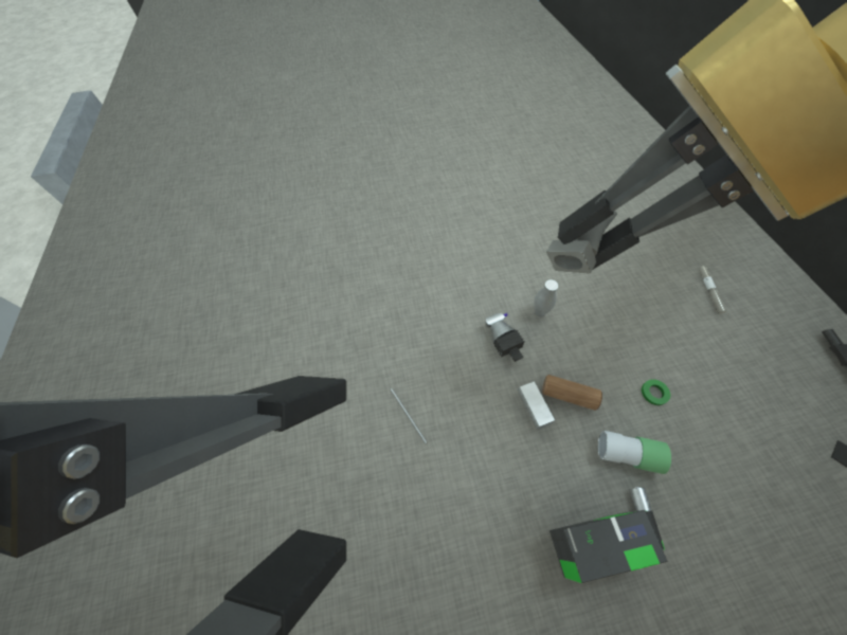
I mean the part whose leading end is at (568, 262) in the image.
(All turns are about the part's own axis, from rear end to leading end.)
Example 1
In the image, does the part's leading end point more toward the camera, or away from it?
toward
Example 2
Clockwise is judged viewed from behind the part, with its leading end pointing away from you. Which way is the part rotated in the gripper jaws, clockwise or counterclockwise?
counterclockwise
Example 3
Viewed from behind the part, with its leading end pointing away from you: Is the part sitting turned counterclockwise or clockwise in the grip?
counterclockwise
